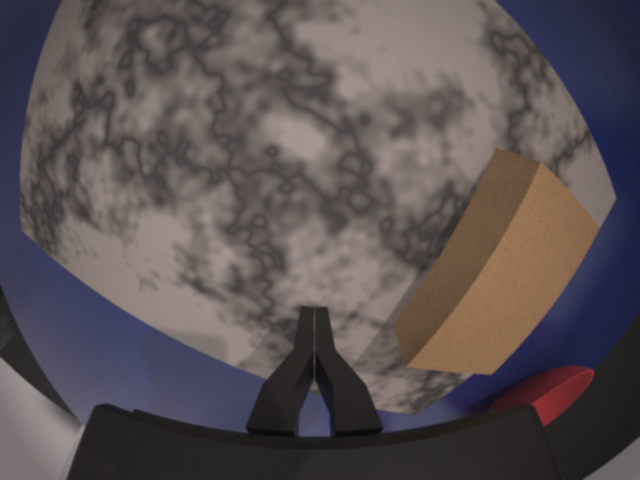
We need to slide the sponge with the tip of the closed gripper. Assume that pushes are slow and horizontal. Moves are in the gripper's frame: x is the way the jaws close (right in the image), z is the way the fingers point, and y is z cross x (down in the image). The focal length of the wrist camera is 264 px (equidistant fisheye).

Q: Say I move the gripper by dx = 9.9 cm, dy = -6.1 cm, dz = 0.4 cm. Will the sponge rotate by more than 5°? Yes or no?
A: Yes

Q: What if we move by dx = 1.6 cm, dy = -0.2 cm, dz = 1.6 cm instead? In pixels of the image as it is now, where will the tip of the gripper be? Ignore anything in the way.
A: (347, 295)

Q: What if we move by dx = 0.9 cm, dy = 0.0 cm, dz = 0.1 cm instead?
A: (335, 322)

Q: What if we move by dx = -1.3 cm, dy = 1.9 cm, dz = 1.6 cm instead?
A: (288, 324)
